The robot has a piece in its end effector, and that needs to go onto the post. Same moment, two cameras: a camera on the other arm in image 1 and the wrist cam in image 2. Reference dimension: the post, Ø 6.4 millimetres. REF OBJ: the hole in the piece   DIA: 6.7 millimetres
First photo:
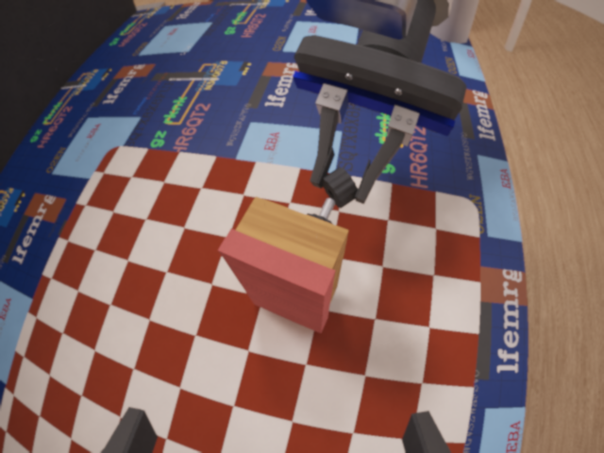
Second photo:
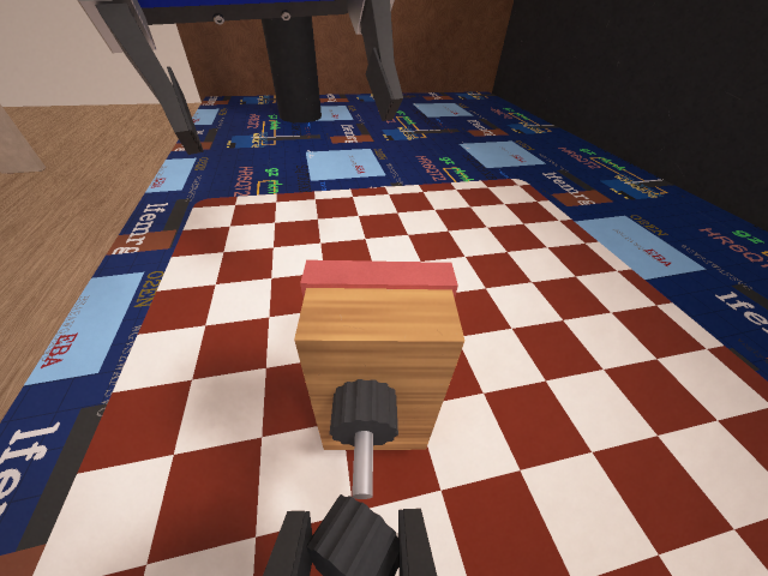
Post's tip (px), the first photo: [330, 201]
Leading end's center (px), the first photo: [331, 193]
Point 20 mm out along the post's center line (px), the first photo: [341, 178]
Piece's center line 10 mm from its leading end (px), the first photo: [343, 185]
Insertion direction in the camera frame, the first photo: [-0.41, 0.80, -0.43]
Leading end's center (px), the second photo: [369, 524]
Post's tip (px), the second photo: [362, 496]
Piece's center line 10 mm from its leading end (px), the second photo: [348, 562]
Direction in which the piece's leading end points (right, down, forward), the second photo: [0.52, -0.46, 0.72]
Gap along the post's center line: 6.8 mm
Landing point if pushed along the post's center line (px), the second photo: [369, 497]
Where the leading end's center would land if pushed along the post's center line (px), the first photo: [327, 201]

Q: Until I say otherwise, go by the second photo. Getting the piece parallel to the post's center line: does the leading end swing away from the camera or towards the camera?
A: Towards

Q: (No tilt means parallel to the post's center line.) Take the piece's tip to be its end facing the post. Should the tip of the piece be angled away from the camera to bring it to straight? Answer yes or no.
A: no

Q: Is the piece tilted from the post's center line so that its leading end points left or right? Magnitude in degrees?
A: 33° right

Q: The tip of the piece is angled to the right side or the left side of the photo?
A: It is angled to the right side.

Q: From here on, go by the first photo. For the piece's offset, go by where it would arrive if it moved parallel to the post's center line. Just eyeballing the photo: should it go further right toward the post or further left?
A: It should go further right.

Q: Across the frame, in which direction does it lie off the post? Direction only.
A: left
